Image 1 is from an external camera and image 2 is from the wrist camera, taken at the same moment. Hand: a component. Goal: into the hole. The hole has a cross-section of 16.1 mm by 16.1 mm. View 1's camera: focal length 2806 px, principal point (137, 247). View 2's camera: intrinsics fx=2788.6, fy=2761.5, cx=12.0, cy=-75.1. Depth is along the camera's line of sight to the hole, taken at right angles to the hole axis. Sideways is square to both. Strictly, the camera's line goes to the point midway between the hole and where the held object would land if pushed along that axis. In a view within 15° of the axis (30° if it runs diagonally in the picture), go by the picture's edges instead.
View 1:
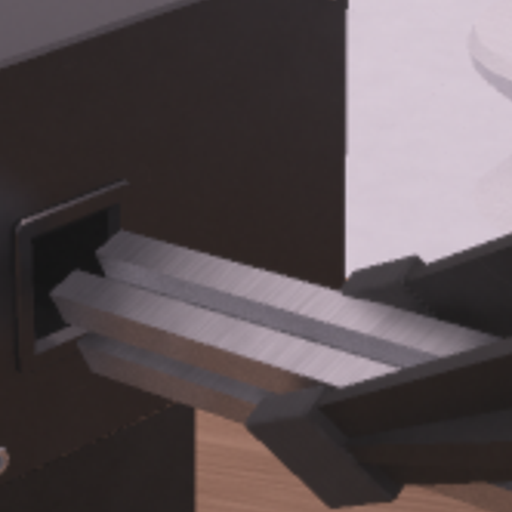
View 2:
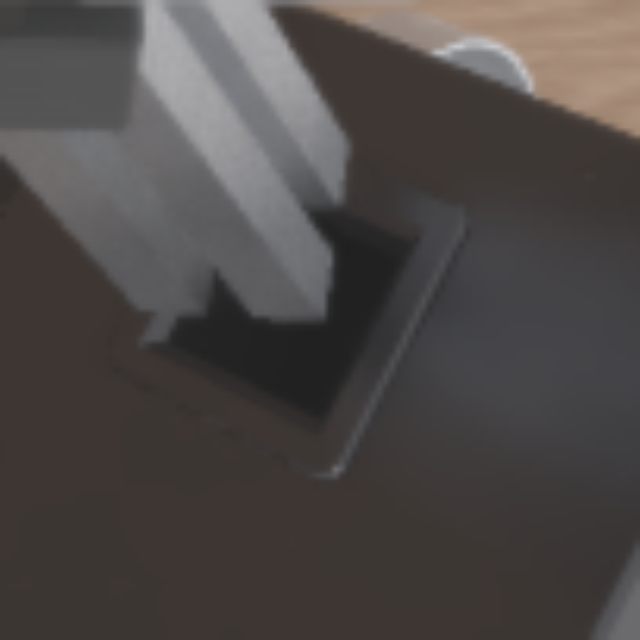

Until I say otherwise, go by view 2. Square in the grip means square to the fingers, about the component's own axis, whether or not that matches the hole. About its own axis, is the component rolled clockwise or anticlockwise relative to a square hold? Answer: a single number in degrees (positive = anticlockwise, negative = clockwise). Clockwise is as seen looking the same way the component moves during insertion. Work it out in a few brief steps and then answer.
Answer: Across its tip, its midline runs from (154, 223) to (336, 231)
Square in the fingers, that would run from (153, 235) to (337, 218)
So it's rolled about 8° clockwise
Answer: -8
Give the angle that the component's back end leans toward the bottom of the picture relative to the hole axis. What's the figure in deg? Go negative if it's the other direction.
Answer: -9
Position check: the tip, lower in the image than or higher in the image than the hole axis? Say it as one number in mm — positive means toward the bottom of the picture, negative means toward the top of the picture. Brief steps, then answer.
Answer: Tip at (244, 227), hole at (279, 287)
Gap along the axis ≈ 8.3 mm
Pushed straight in, it lands at (288, 256)
Its miss has a component of 30.7 px toward the top of the picture
Scale that way ≈ 12.27 px/mm
Offset = 30.7 / 12.27 = 2.5 mm
Answer: -2.5
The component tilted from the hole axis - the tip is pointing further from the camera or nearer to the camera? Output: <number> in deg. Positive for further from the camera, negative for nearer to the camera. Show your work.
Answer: Tip at (244, 227)
20 mm back along its center line: (168, 124)
If it were straight, that would be at (125, 147)
The difference has a component of 21.4 px nearer to the camera
At about 11.33 px/mm, that's 21.4 / 11.33 = 1.9 mm
Its back end leans asin(1.9 / 20) = 5° that way, so its tip points further from the camera
Answer: +5
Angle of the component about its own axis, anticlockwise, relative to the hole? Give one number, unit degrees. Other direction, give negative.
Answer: +23
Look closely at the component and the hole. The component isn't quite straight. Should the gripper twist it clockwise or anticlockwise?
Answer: clockwise
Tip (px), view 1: (106, 300)
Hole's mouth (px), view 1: (77, 277)
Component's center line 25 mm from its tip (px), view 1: (215, 335)
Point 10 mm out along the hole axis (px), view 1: (126, 295)
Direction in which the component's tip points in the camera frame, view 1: [-0.62, -0.18, 0.77]
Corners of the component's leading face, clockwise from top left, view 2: (169, 137), (348, 143), (323, 321), (139, 310)
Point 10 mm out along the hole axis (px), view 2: (224, 252)
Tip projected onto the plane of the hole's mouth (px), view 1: (65, 286)
